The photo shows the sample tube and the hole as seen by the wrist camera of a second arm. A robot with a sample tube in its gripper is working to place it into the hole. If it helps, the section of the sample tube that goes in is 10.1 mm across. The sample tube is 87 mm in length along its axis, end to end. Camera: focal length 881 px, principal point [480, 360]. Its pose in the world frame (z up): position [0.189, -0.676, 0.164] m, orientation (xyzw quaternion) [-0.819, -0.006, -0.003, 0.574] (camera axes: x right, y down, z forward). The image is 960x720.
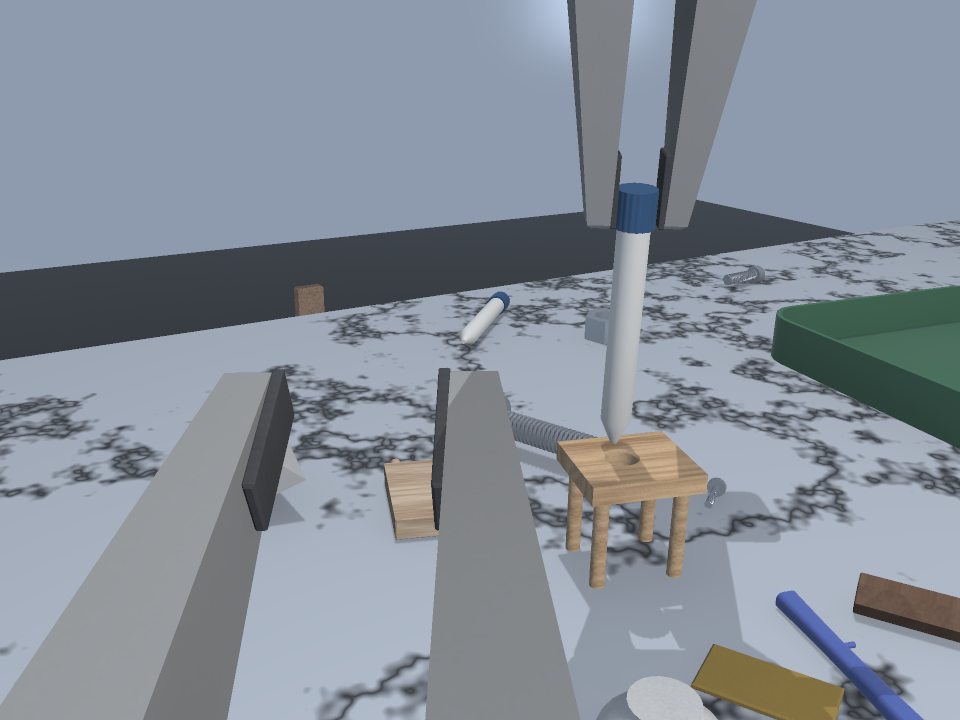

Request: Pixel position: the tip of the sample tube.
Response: [613, 441]
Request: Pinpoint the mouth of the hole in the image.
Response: [620, 457]
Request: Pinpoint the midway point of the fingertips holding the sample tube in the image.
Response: [634, 224]
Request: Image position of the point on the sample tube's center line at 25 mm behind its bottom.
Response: [619, 376]
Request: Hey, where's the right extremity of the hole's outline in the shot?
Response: [637, 458]
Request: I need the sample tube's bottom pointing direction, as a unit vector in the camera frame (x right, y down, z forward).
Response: [-0.01, 0.89, 0.45]
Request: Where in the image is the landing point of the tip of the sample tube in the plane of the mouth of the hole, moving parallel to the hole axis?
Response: [613, 442]
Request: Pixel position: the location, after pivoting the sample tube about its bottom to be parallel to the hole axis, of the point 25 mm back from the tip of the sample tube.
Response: [618, 372]
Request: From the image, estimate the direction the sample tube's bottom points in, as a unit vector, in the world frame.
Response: [0.00, 0.12, -0.99]
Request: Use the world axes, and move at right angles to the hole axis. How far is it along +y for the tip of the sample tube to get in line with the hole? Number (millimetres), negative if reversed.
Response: -11.1
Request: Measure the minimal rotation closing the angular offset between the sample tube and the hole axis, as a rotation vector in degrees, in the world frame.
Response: [-7, 0, 0]
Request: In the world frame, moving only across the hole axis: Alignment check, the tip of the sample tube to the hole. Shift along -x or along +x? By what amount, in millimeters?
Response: 0.9 mm +x
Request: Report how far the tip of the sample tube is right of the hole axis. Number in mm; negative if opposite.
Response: -2.8
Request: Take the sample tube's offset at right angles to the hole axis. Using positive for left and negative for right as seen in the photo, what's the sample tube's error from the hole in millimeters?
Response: +2.8 mm
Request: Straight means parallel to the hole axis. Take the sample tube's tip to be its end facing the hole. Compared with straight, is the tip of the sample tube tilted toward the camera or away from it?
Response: The tip is tilted 7° away from the camera.
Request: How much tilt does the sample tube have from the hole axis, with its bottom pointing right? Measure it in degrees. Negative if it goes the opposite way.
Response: -1
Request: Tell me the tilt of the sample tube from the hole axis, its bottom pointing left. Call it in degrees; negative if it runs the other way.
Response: 1
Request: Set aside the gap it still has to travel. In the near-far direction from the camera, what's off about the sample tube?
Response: It's too far from the camera.
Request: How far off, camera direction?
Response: 10.8 mm too far from the camera.
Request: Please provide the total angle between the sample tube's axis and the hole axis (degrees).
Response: 7
